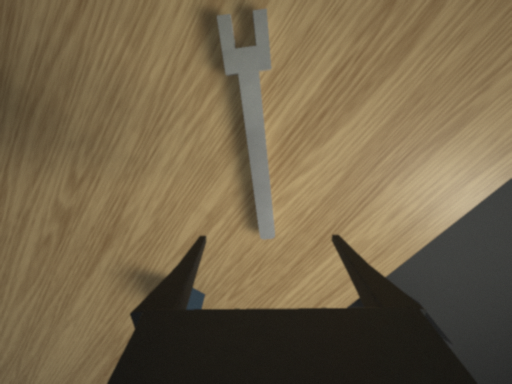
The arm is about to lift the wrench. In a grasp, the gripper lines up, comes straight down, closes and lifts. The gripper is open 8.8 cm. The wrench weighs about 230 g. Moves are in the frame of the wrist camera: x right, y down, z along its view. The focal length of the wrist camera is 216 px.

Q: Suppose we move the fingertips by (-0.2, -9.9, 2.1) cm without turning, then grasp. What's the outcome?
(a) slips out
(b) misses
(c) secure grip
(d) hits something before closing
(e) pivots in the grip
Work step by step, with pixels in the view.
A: Open fingertips: (209, 108) and (319, 108)
Their height above the table: 0.4 cm
Way in: clear.
The fingers overlap it by 0.5 cm from their tips.
Width at the pads: 1.5 cm
Once gripped, the pads press on it head-on.
Weight: about 230 g
Center of mass: (256, 137), 2.3 cm horizontally from the middle of where it's gripped
The pads can hold that.
Answer: c

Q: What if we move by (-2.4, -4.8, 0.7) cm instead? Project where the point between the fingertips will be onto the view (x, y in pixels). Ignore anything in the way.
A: (236, 169)

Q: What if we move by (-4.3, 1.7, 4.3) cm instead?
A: (218, 246)
